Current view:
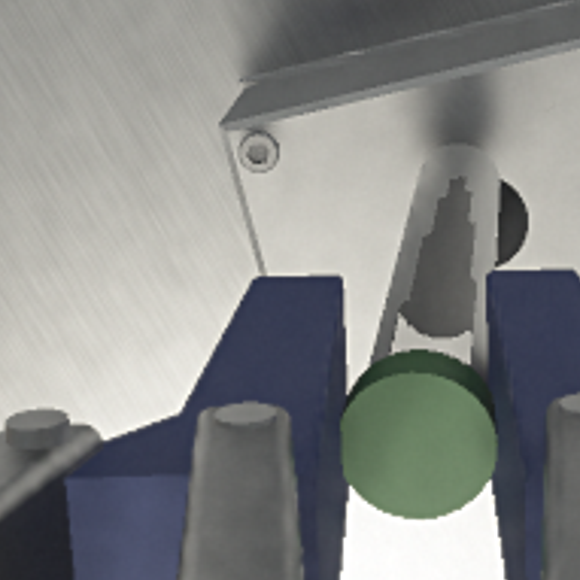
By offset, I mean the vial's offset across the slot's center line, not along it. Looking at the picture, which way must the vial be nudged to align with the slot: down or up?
Down

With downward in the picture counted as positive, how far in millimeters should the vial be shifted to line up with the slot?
+8.5 mm

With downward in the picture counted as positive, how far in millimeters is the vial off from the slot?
-8.5 mm

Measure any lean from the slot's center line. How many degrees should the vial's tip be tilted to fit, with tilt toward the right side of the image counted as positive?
-4°

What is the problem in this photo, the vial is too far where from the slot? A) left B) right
A

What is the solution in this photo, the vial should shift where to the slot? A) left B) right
B

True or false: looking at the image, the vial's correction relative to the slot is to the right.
True

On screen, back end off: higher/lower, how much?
Lower, 4°
